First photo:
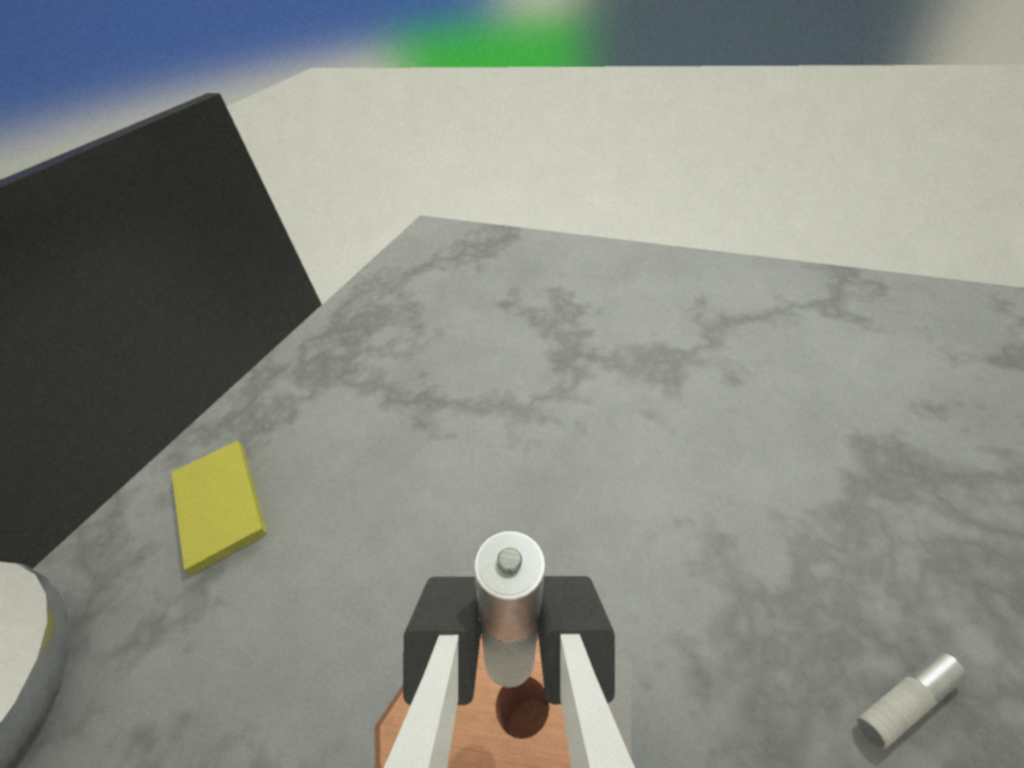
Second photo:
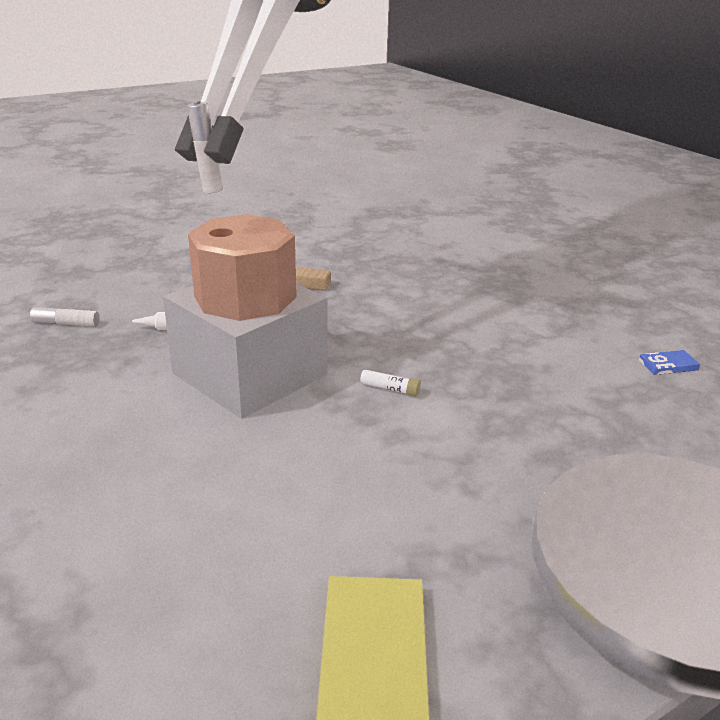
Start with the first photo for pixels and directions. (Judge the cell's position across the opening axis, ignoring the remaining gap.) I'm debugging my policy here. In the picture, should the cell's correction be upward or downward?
Downward
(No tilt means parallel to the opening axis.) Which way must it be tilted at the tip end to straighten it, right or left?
right
